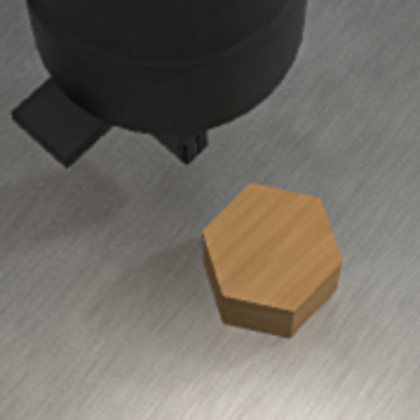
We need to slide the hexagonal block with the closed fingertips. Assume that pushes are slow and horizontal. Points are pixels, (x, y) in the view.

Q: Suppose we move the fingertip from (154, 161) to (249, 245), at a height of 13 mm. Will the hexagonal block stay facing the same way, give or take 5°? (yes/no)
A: yes
